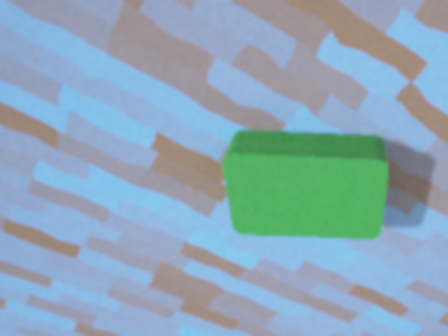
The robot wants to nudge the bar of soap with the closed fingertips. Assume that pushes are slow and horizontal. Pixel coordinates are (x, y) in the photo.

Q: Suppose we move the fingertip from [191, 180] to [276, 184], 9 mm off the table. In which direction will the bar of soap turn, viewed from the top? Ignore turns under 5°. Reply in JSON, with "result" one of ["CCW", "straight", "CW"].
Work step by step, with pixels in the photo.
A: In the photo, it goes mostly right.
The center of mass is at [308, 186].
The push's line passes through the center of mass.
Pushing right, through the center of mass, slides it with almost no turn.
Answer: {"result": "straight"}
